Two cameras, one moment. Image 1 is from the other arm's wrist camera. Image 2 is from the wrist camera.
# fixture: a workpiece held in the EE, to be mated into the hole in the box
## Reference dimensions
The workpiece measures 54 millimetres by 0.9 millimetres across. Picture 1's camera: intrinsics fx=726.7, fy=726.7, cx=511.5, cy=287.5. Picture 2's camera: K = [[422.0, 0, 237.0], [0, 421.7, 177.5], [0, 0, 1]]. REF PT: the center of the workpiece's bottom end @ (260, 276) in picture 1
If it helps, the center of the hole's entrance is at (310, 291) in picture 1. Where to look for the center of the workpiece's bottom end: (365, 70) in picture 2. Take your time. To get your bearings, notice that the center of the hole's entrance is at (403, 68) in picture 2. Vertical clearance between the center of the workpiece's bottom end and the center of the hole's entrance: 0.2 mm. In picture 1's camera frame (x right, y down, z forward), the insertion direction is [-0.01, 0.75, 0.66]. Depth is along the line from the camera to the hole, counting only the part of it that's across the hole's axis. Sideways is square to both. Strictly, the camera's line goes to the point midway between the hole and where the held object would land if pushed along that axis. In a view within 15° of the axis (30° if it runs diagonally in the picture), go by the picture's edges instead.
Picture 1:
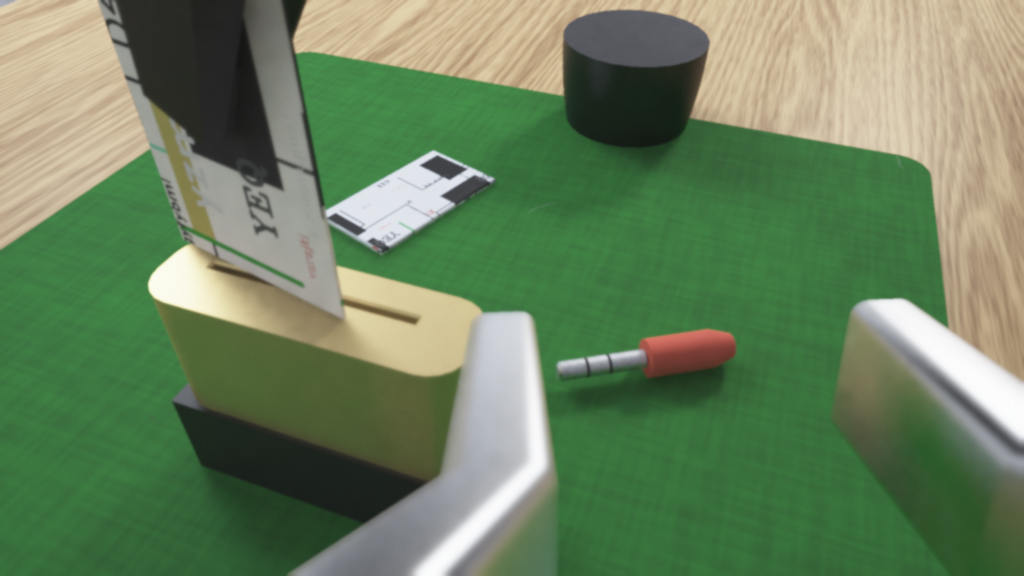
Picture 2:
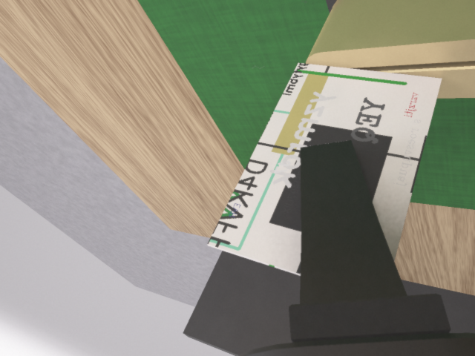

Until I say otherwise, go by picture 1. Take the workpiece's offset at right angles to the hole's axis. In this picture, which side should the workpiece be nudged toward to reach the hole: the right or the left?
It should be nudged toward the right.
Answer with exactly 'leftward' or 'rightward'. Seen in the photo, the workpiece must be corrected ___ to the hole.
rightward
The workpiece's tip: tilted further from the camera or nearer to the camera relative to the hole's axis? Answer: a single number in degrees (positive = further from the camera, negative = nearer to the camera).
0
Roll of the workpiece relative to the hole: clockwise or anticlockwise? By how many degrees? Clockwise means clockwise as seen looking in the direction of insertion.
Clockwise, 12 degrees
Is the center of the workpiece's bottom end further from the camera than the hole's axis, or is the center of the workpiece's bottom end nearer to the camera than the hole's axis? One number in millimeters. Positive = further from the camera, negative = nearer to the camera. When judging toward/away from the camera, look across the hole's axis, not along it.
+9
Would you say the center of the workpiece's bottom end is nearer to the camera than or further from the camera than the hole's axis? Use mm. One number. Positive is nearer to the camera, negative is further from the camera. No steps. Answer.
-9
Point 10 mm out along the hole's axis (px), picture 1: (302, 257)
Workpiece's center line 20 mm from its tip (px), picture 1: (240, 207)
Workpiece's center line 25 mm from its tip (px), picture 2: (346, 118)
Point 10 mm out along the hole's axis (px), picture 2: (397, 87)
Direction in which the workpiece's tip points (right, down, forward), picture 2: [0.40, -0.79, 0.46]
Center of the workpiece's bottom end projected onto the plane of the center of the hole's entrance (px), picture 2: (365, 70)
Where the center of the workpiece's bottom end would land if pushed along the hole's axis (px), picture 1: (260, 276)
